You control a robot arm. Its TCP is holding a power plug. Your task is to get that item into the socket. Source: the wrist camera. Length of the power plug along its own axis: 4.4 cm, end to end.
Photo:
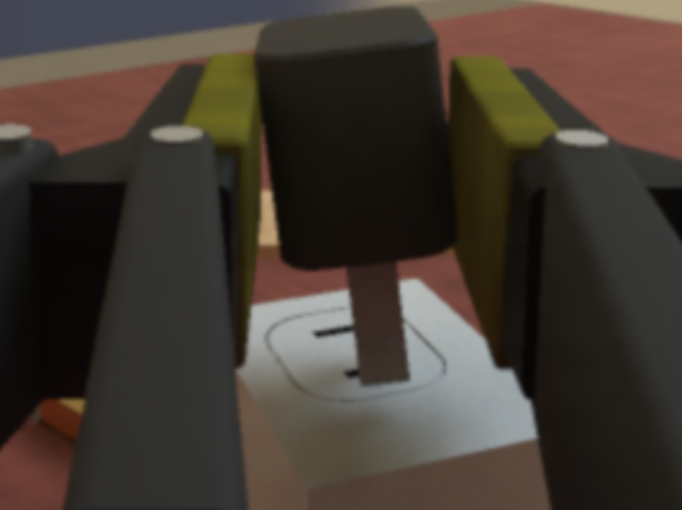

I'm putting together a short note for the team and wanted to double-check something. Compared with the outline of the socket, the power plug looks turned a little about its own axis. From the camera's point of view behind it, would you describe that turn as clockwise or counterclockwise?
Clockwise
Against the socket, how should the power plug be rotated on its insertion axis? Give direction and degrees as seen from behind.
Anticlockwise 19°
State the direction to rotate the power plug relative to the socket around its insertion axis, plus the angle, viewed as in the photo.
counterclockwise, 19°
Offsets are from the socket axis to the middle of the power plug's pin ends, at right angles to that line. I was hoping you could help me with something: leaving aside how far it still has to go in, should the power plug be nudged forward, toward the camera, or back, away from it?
back
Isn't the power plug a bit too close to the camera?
Yes
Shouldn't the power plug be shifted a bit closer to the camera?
No
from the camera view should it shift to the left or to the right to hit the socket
to the left
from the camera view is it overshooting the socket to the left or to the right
to the right
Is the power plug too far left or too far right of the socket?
right
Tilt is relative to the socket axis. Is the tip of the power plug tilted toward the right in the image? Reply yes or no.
yes
